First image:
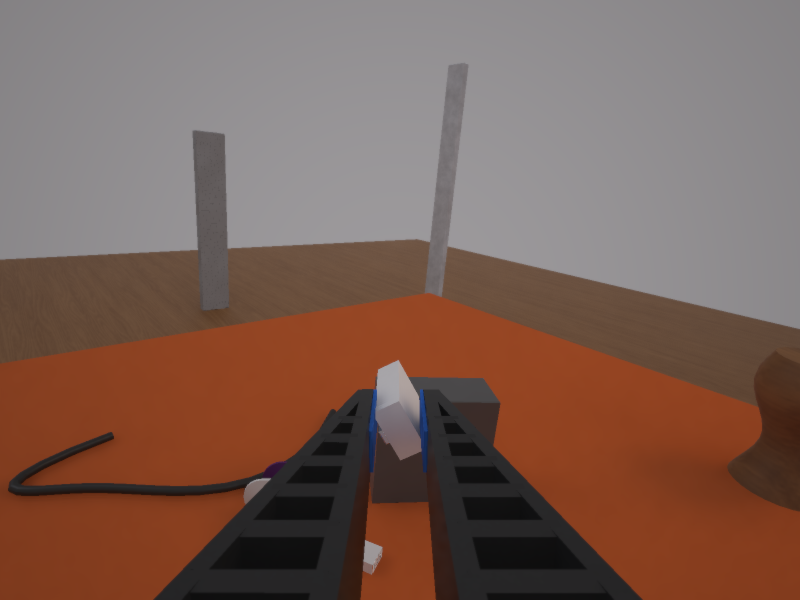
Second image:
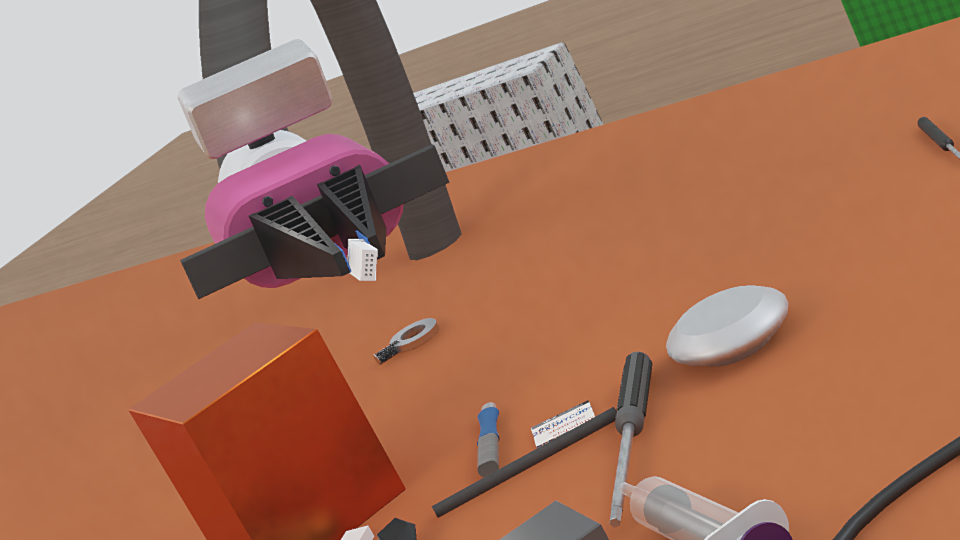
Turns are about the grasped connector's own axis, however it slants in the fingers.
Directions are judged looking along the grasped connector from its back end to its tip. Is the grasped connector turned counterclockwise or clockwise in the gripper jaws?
Counterclockwise
